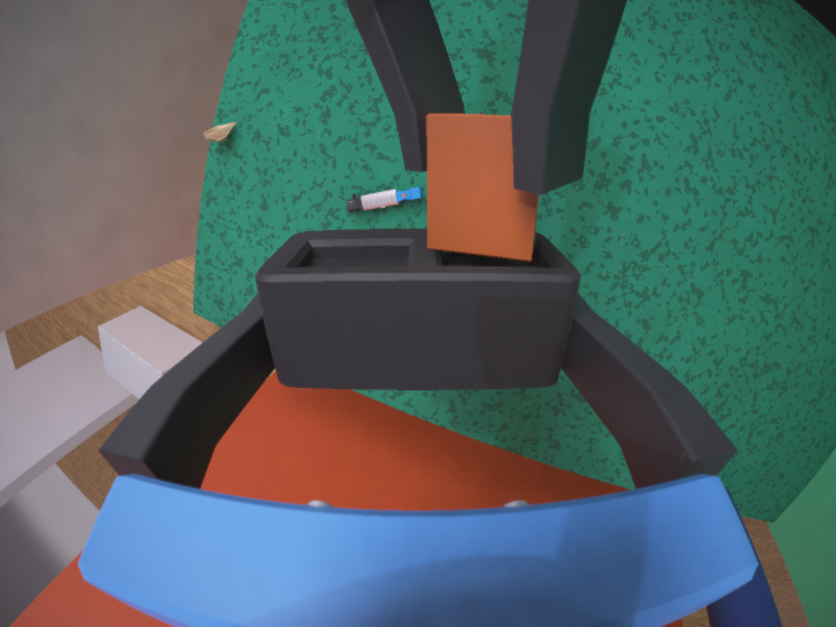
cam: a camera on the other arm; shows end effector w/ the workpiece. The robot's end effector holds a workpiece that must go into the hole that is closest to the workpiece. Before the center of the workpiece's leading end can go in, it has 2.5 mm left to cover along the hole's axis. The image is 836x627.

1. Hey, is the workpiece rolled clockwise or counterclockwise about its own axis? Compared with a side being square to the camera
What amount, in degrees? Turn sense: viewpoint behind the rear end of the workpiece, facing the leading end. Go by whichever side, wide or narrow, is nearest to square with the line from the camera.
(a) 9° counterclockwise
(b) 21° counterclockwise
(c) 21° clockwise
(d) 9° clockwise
d
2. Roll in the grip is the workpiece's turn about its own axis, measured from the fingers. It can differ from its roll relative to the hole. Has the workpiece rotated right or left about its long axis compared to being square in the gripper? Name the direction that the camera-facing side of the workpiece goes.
Right
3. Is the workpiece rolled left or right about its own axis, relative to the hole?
Left
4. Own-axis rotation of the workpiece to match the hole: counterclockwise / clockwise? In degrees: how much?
19° counterclockwise
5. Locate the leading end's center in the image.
(483, 246)
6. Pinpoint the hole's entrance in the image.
(494, 251)
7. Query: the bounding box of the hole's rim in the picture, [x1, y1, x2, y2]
[439, 239, 556, 265]
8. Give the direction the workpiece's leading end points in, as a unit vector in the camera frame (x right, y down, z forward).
[0.01, 0.88, 0.48]
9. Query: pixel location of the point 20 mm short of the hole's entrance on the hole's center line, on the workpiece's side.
(498, 189)
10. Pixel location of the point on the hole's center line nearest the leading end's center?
(495, 243)
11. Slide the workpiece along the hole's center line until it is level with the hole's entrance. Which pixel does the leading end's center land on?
(483, 253)
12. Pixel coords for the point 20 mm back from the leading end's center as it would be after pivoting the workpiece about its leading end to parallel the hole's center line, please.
(487, 182)
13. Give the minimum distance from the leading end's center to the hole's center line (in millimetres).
5
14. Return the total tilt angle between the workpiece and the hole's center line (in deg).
1
